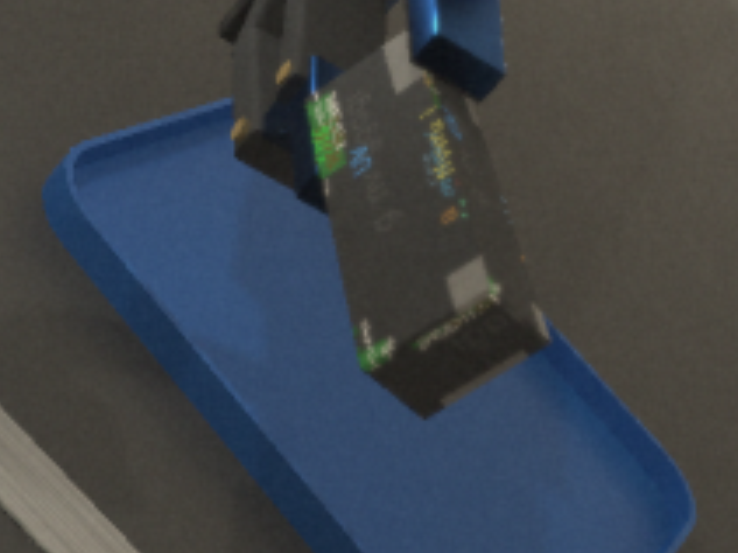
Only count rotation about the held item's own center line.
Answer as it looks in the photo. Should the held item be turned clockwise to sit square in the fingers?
No

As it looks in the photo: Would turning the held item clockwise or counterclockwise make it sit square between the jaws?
Counterclockwise

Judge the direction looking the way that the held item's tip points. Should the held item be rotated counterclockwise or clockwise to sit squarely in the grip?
Clockwise
